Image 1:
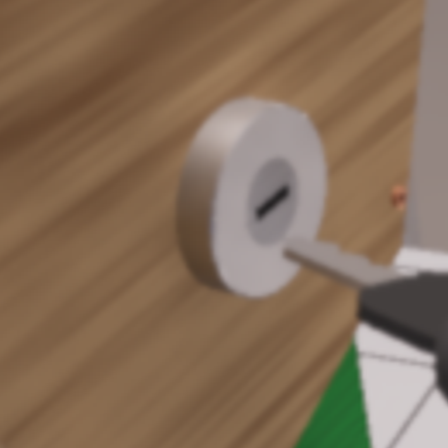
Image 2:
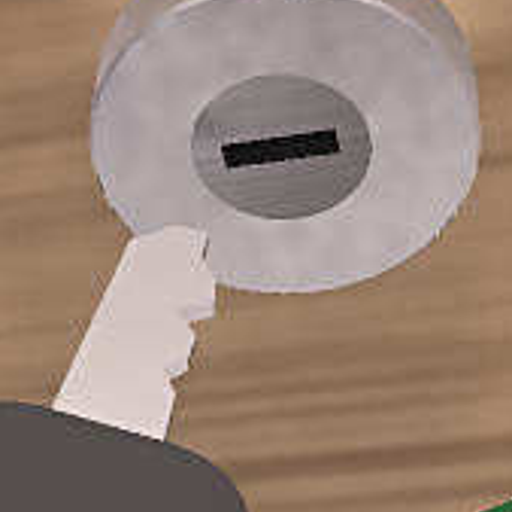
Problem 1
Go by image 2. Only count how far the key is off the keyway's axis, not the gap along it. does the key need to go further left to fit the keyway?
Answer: no

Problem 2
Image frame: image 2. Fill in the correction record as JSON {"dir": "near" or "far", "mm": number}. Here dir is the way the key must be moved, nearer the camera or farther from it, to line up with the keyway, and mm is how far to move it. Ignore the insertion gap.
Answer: {"dir": "near", "mm": 3.4}

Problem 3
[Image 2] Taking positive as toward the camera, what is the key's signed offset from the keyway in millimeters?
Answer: -3.4 mm

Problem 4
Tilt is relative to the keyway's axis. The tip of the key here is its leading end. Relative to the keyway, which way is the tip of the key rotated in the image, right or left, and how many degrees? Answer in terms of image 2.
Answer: Right, 13 degrees

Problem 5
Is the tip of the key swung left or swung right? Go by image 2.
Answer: It's swung right.

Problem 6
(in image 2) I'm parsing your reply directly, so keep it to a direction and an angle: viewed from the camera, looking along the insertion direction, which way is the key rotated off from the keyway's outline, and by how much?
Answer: clockwise 17°

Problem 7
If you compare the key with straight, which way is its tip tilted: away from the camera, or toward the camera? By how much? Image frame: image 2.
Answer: Toward the camera, 4 degrees

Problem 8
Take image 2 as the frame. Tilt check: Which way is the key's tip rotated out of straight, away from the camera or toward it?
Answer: The tip is rotated 4° toward the camera.

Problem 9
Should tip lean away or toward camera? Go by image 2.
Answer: away
